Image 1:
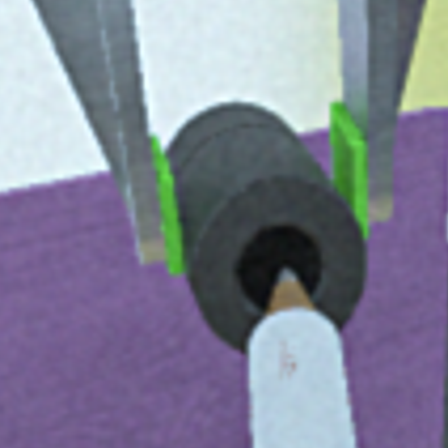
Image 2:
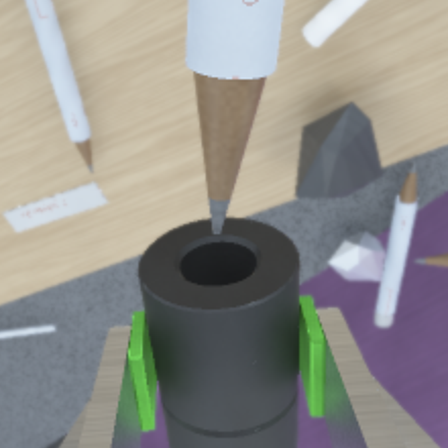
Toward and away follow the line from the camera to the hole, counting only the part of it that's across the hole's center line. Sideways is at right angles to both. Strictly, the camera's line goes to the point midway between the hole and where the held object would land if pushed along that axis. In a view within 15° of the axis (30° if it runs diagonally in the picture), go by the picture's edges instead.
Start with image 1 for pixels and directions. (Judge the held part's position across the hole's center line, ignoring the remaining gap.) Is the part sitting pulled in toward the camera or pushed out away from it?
Pulled in toward the camera, 1.8 mm.

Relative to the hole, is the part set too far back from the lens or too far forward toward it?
Too far forward toward the lens, 1.8 mm.

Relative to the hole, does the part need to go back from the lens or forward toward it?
Back from the lens, 1.8 mm.

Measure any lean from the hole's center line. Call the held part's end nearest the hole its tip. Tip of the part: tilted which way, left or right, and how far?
9.3° to the right

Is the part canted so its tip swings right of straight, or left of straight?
Right

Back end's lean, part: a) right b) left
b
